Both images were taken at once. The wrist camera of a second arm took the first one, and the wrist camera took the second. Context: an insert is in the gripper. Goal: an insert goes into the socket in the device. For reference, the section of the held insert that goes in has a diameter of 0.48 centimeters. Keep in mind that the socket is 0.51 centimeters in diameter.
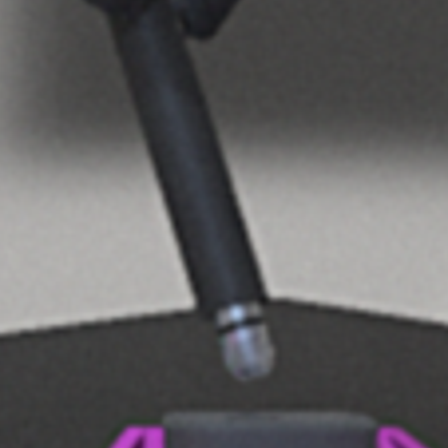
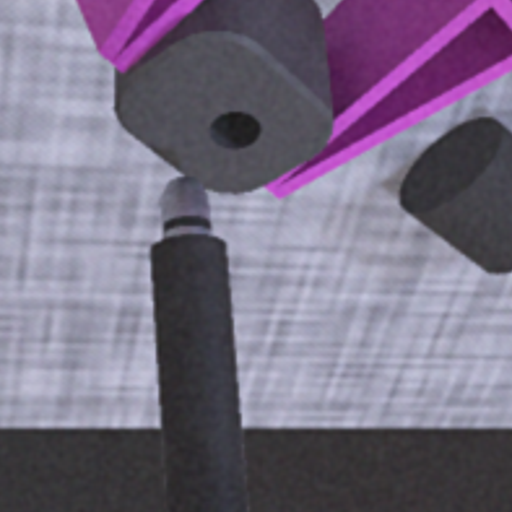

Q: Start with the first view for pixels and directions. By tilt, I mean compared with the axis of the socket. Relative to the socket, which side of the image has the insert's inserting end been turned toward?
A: Right
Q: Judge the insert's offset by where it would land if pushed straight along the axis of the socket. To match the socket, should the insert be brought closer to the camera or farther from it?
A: Closer
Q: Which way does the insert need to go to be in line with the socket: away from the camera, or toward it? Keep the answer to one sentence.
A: It needs to go toward the camera.
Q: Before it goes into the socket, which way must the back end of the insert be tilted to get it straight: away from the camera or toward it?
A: The back end must be tilted 8° toward the camera.
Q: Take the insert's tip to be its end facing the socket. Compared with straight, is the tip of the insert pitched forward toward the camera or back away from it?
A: The tip is pitched forward toward the camera.
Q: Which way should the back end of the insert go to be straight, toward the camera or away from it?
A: Toward the camera, by 8°.
